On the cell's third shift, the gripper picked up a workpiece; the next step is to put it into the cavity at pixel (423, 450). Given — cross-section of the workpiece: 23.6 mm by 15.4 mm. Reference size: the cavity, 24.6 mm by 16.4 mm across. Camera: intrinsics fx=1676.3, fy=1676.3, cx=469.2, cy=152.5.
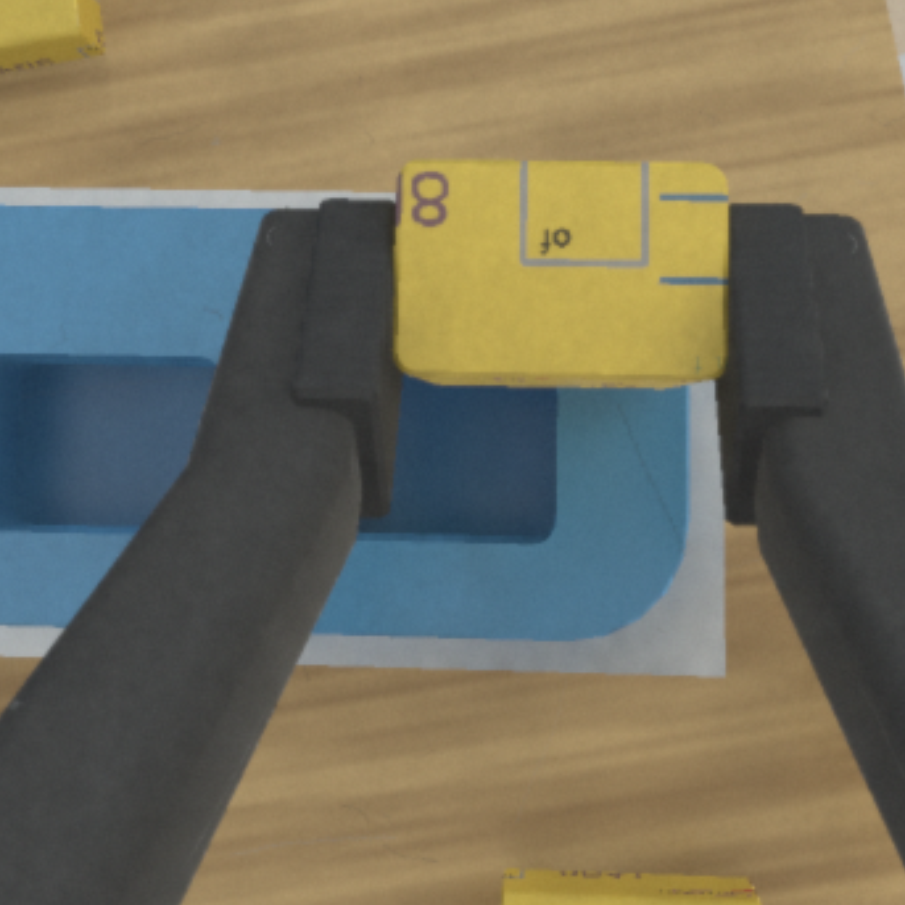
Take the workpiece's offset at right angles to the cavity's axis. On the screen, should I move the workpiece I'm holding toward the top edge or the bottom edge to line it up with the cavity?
bottom

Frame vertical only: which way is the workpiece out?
Toward the top

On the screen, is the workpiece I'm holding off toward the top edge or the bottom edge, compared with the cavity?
top

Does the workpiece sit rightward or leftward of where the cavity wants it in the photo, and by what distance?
Rightward, 12.0 mm

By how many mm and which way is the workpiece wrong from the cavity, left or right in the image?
12.0 mm right

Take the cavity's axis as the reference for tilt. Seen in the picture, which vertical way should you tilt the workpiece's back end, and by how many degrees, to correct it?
Up, 2°

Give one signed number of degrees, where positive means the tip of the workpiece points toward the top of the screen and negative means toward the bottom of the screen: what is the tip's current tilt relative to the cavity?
2
